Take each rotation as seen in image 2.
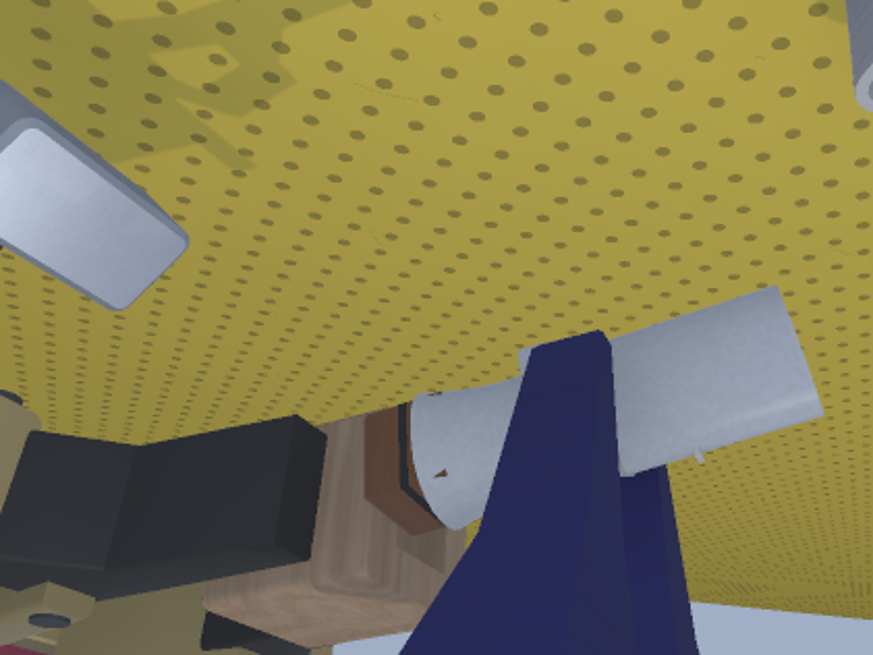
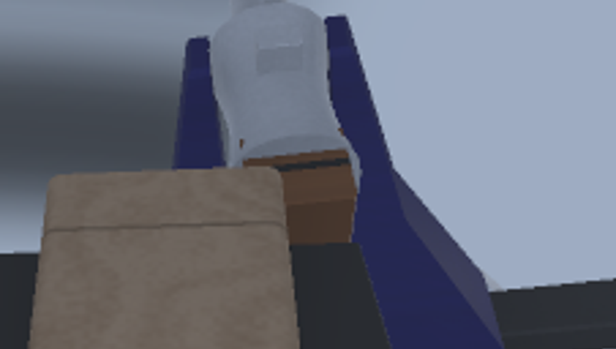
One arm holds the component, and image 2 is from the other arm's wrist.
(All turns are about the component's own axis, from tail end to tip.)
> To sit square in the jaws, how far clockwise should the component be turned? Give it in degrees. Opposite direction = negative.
-5
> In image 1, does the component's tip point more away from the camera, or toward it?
Away
